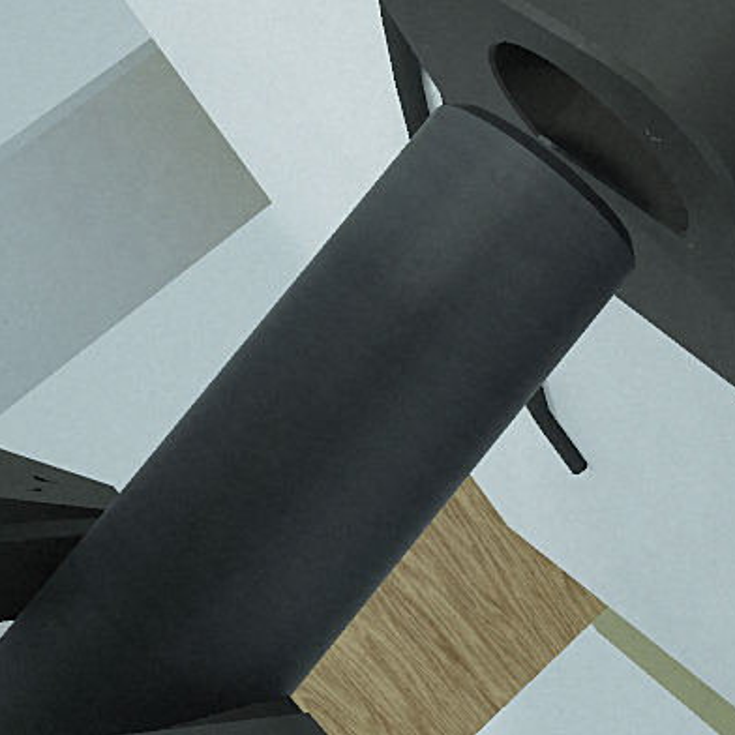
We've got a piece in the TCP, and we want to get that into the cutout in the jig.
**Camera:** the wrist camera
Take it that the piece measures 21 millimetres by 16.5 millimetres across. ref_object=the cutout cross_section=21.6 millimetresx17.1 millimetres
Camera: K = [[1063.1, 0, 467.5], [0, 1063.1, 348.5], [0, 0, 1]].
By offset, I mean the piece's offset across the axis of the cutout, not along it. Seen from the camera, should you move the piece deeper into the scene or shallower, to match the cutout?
Shallower
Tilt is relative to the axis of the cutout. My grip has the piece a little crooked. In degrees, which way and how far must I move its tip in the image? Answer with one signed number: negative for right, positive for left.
-4.3°
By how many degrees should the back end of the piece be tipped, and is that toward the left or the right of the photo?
4.3°, toward the left.
